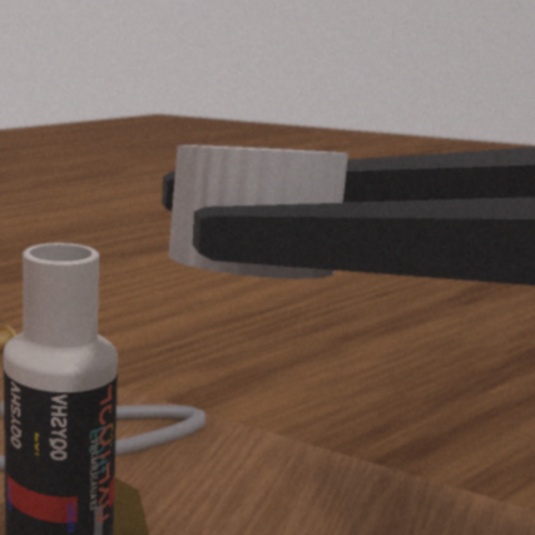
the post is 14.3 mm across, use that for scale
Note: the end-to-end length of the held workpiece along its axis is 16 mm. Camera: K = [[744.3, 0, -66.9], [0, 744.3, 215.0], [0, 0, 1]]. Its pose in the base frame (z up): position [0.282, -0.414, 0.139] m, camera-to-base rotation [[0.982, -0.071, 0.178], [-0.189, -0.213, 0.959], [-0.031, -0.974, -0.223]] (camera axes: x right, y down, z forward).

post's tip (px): [60, 252]
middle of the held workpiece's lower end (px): [248, 263]
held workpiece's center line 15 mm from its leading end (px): [258, 156]
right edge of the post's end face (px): [99, 254]
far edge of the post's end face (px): [64, 243]
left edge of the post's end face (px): [23, 251]
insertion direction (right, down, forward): [0.03, 0.97, 0.22]
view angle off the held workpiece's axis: 81°
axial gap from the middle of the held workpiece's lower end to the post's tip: 8 mm
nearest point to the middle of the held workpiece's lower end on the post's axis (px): [61, 211]
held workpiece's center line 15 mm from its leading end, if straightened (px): [255, 157]
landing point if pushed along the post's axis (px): [244, 317]

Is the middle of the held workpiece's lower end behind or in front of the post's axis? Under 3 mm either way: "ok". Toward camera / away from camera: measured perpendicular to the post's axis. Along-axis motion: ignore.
in front

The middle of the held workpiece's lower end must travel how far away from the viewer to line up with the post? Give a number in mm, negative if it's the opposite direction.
29

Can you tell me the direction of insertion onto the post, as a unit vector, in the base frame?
[0.00, 0.00, -1.00]

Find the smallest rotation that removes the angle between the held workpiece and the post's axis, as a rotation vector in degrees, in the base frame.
[5, -5, 0]

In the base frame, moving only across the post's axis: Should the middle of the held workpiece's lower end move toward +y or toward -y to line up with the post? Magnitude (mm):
+y, 39 mm

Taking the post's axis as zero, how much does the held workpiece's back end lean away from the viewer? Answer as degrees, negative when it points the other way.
7

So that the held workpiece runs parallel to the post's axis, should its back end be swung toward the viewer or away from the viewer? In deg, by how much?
toward, 7°
